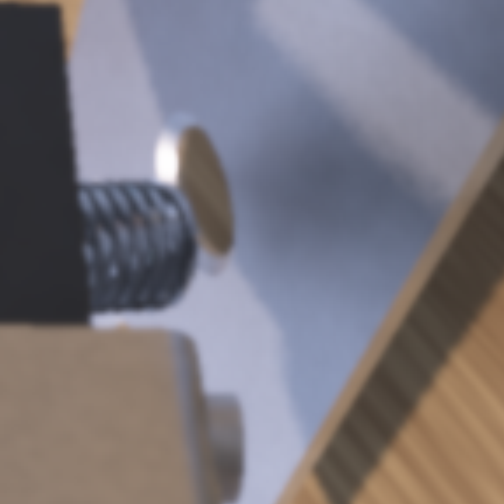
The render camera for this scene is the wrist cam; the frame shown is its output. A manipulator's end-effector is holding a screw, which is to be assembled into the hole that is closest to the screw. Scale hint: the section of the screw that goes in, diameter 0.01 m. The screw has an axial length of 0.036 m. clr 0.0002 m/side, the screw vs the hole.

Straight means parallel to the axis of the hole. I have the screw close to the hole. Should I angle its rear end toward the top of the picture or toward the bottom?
Bottom

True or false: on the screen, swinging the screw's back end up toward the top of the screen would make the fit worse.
True

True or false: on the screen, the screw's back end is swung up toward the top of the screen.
True

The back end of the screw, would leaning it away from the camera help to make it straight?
Yes

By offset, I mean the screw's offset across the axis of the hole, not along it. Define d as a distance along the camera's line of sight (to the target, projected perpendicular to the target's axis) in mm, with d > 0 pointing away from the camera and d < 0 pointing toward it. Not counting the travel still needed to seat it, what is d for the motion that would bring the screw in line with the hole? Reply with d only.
2.4

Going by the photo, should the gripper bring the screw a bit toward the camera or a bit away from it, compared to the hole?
A bit away from the camera, 2.4 mm.

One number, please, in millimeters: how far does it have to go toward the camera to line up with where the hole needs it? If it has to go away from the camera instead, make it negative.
-2.4 mm

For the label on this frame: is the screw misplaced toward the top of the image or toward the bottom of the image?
Bottom

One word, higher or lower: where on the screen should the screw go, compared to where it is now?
higher
